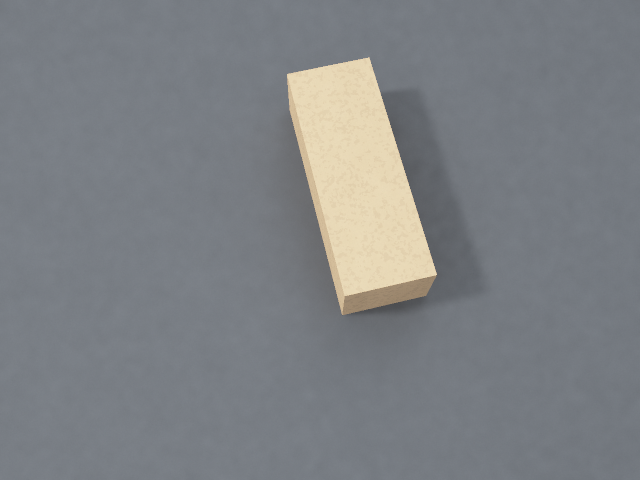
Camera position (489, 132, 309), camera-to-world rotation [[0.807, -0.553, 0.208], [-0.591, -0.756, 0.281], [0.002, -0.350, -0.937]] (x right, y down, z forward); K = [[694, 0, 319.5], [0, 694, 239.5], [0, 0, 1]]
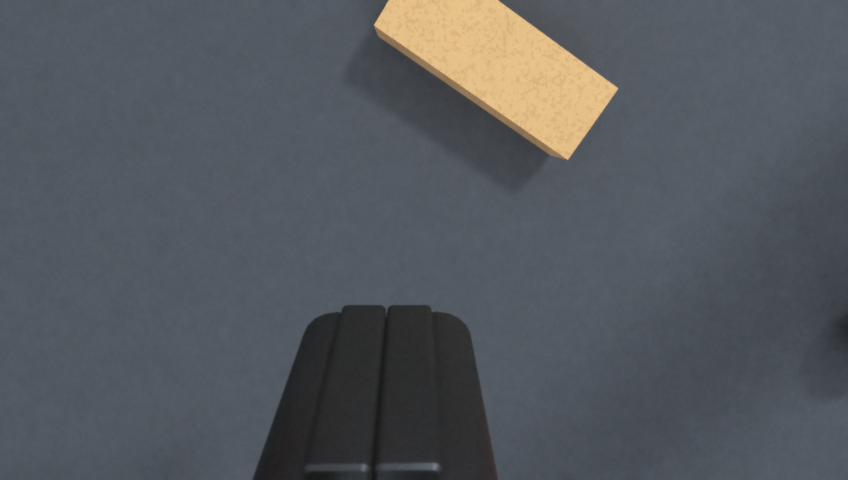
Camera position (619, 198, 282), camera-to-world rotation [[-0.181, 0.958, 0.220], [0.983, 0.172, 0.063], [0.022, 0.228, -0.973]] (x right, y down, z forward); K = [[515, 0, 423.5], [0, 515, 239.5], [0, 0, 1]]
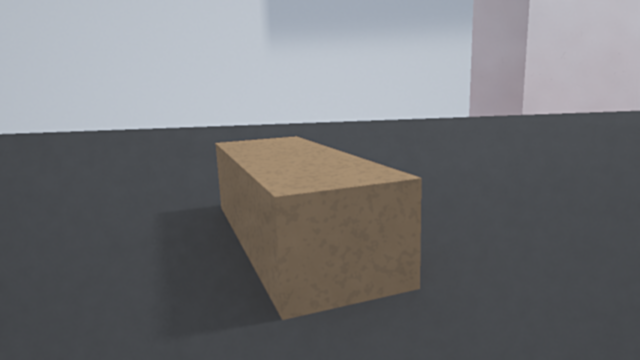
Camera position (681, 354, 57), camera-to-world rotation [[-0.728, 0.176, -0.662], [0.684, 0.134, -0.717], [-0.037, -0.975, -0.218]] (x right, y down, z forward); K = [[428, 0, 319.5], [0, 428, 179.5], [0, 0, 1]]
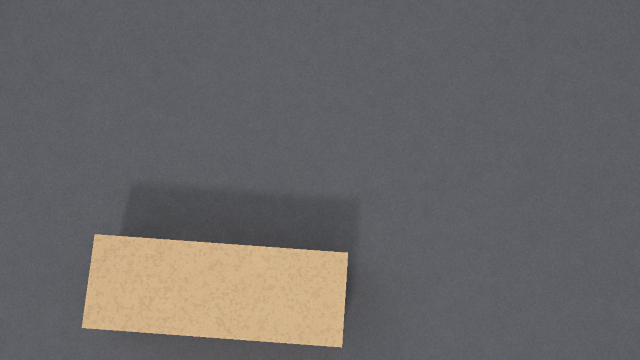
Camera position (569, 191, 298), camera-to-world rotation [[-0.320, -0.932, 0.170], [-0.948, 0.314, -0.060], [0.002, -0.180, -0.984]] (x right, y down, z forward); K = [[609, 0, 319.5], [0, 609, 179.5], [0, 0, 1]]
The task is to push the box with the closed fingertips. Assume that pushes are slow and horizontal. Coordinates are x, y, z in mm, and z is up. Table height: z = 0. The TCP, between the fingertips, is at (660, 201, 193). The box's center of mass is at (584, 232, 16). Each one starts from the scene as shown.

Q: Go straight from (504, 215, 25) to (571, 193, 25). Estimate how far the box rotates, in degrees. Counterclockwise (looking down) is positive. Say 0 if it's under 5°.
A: 27

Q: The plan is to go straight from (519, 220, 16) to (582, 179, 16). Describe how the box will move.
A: It slides, and turns counterclockwise by about 40° (seen from above).

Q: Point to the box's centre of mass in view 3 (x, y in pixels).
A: (291, 197)

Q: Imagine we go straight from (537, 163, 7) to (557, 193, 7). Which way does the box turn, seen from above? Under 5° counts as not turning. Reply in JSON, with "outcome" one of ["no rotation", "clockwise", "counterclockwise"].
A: {"outcome": "no rotation"}

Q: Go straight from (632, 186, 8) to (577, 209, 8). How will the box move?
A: It slides, and turns clockwise by about 25° (seen from above).

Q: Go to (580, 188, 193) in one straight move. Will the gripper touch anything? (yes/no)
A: no

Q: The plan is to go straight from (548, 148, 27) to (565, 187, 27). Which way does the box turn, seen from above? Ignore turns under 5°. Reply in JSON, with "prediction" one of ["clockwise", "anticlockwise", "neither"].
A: {"prediction": "neither"}

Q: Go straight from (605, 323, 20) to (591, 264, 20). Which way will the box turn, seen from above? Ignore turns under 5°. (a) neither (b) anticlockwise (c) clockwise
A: a
